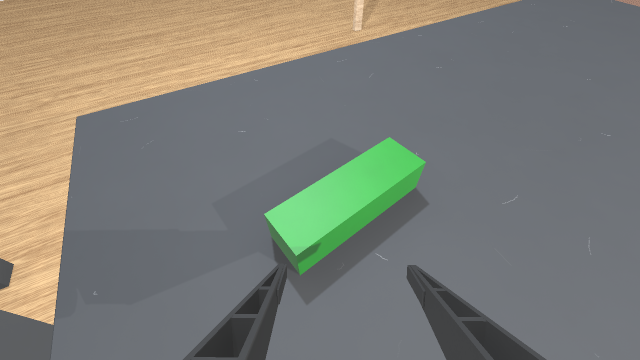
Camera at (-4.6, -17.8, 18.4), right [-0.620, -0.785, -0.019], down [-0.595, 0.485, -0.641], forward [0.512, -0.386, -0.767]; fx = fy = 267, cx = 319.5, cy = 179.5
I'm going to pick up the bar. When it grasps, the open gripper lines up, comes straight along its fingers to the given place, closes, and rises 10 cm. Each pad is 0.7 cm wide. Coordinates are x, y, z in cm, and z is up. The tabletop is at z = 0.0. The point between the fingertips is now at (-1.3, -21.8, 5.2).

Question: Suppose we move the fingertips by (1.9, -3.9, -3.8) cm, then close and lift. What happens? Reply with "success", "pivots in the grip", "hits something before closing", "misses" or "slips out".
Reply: hits something before closing
